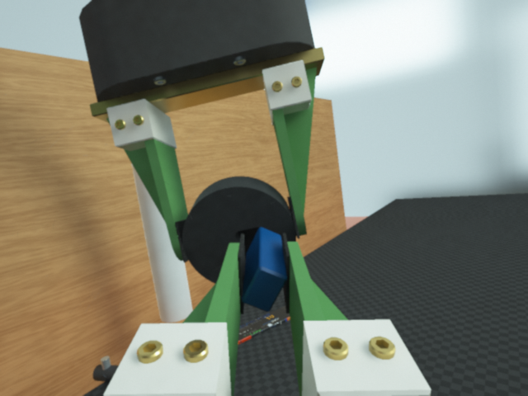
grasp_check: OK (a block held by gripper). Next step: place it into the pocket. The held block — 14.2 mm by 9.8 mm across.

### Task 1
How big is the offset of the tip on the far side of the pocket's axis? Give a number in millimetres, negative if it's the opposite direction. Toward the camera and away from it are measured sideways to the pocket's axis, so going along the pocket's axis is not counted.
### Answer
-4.1

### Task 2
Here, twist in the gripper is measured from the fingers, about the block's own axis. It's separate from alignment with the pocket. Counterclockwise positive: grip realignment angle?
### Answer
+26°

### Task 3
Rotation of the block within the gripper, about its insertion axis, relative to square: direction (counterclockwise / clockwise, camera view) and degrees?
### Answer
clockwise, 26°

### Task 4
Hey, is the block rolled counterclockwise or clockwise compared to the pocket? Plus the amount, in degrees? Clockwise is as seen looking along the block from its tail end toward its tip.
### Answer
clockwise, 37 deg

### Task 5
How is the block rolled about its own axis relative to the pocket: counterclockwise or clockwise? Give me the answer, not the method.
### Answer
clockwise

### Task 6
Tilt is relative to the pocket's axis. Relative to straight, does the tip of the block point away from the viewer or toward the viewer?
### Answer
away

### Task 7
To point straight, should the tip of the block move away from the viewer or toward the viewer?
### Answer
toward

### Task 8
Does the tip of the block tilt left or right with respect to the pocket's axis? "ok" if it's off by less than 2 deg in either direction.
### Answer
ok
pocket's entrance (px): [252, 245]
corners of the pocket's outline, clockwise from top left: [234, 231], [261, 226], [269, 258], [243, 263]
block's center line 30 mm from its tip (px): [264, 285]
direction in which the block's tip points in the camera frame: [0.00, -0.30, 0.95]
